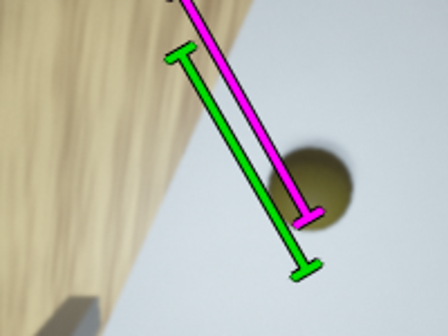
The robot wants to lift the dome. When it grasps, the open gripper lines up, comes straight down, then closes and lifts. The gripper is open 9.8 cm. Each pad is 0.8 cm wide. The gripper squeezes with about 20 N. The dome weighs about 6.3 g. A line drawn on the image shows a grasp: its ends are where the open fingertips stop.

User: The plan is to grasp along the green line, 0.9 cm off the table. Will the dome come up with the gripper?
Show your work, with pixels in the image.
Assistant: Open fingertips: (180, 53) and (306, 270)
Way in: clear.
The fingers overlap it by 0.3 cm from their tips.
They only catch its edge, so the first finger pushes it aside.
Answer: No
